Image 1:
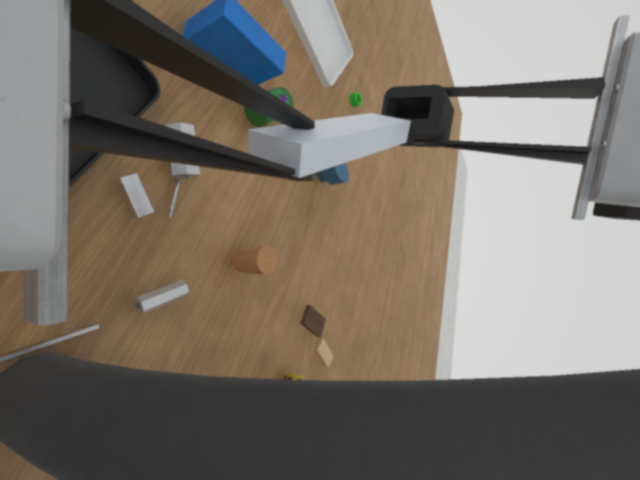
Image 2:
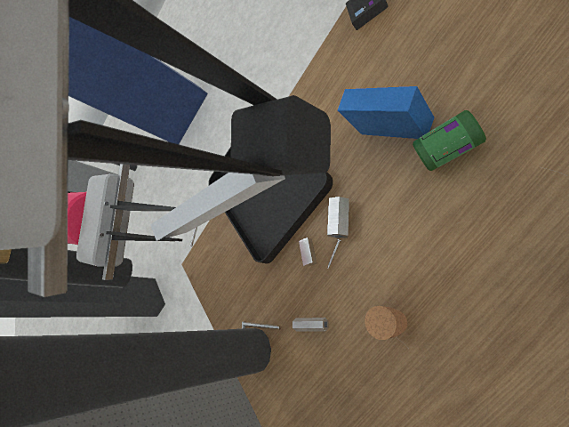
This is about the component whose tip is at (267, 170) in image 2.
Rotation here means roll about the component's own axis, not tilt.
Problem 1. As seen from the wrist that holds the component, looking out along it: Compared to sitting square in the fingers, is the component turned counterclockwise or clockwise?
clockwise

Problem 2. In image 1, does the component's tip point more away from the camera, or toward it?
away
